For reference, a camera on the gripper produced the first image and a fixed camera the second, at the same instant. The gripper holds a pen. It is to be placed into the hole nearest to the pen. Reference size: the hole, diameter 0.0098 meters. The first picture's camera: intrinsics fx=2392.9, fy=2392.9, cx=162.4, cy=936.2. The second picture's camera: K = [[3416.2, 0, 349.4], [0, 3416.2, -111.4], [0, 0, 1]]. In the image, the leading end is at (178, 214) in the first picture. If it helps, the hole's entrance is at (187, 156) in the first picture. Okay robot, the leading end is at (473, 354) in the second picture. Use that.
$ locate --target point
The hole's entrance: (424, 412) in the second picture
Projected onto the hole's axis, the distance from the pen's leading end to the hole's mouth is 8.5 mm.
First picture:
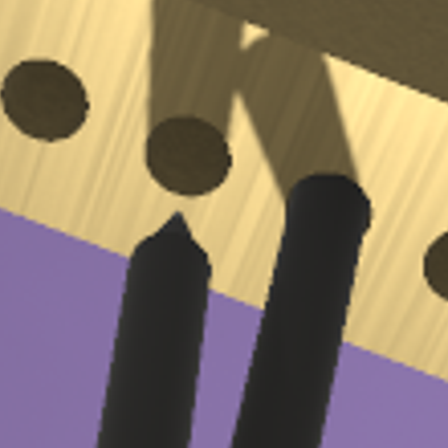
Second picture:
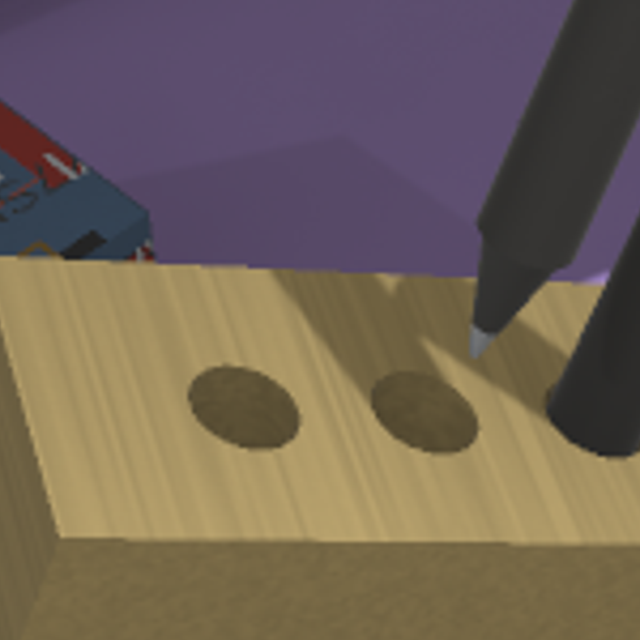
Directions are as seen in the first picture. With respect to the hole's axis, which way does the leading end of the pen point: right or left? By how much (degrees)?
left, 4 degrees

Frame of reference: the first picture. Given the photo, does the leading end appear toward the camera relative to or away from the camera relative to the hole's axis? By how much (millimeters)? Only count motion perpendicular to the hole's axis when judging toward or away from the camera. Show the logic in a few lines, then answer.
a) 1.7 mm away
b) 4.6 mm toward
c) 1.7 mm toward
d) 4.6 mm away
The first picture: leading end at (178, 214), hole at (187, 156)
The second picture: leading end at (473, 354), hole at (424, 412)
Let g be the gap along the axis, d the offset away from the first picture's camera, and s the offset to the right in the first picture
s ≈ 0.8 mm
In the first picture it looks 5.9 mm out along the axis: 0.52 g + 0.85 d = 5.9
In the second picture it looks 6.1 mm out along the axis: 0.77 g - 0.5 d + 0.39 s = 6.1
Solving: g = 8.6 mm, d = 1.7 mm
Answer: a

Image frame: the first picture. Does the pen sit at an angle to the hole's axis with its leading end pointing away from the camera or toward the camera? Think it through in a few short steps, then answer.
If it were straight, the pen would be seen about 33° from end-on
It's seen about 28° from end-on
Its tail end leans 33 - 28 = 5° toward the camera, so its leading end points away from the camera
Answer: away

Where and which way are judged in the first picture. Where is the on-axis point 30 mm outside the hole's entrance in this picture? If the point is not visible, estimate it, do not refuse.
(139, 313)

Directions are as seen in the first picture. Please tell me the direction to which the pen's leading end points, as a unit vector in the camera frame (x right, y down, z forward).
[0.08, -0.69, 0.72]

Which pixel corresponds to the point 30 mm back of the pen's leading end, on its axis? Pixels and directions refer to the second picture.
(606, 58)

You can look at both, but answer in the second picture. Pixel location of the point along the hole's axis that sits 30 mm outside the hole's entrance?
(545, 146)

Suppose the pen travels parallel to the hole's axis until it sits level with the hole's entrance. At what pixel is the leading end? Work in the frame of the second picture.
(440, 426)

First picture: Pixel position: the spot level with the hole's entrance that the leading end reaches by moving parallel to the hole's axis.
(190, 172)

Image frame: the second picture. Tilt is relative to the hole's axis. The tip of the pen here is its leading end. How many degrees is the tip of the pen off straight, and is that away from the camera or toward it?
7°, toward the camera
